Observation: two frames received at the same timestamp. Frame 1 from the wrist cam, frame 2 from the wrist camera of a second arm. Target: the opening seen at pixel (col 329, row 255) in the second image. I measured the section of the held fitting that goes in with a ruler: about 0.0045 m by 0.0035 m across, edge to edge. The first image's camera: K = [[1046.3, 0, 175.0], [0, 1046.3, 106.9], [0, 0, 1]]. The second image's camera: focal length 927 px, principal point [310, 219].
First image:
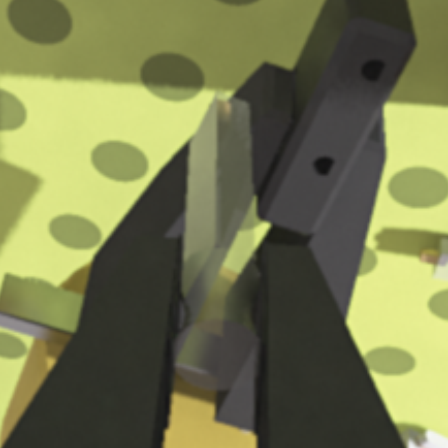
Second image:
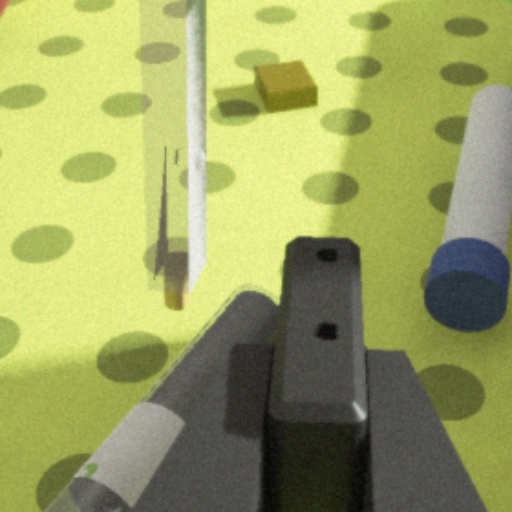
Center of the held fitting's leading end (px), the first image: [219, 109]
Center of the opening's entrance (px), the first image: [374, 70]
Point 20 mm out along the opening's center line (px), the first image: [383, 134]
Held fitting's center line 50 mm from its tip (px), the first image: [218, 277]
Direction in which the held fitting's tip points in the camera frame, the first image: [0.04, -0.49, 0.87]
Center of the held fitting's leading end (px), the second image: [178, 304]
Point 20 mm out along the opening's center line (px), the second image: [333, 149]
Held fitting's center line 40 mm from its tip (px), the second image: [175, 50]
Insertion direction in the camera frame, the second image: [-0.03, 0.89, 0.46]
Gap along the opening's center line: 0 mm
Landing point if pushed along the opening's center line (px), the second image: [178, 305]
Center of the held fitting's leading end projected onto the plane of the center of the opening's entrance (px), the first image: [219, 108]
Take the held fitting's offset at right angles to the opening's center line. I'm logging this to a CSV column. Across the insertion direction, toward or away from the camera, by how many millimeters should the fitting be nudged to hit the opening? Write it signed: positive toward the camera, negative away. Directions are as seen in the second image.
-16
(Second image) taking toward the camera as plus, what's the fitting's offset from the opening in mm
+16 mm
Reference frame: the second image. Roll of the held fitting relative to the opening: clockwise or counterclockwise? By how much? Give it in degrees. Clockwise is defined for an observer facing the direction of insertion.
Clockwise, 5°
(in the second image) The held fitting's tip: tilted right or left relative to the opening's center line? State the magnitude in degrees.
Left, 1°
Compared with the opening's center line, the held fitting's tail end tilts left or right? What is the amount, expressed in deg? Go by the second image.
Right, 1°
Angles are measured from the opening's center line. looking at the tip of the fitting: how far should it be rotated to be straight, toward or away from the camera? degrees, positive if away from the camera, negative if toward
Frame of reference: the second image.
+5°
